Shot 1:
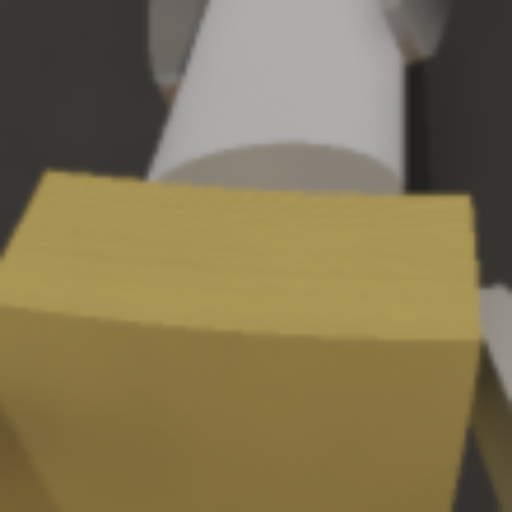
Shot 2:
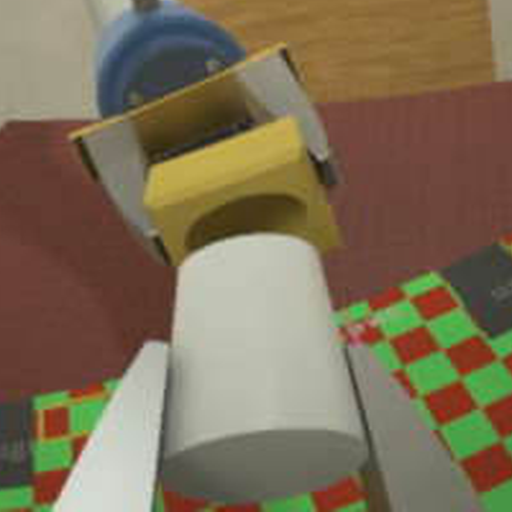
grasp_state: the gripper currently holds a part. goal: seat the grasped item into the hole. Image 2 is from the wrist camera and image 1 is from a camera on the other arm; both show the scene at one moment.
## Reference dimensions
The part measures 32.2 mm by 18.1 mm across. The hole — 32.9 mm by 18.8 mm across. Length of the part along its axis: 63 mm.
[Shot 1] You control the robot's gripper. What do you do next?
Twist the part 12° counterclockwise, as seen from its back end. Then slide it straight in.
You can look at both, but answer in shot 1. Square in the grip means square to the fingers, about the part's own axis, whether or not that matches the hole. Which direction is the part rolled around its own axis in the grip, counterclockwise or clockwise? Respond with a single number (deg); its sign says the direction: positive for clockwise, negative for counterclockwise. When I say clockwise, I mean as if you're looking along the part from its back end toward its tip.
-13
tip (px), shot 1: [268, 206]
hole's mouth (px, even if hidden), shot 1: [249, 299]
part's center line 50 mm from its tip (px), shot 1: [298, 34]
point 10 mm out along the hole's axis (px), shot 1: [259, 248]
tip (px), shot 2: [248, 268]
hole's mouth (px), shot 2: [246, 229]
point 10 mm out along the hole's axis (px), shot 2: [247, 248]
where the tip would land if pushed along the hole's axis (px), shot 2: [245, 229]
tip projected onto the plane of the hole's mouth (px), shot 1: [251, 299]
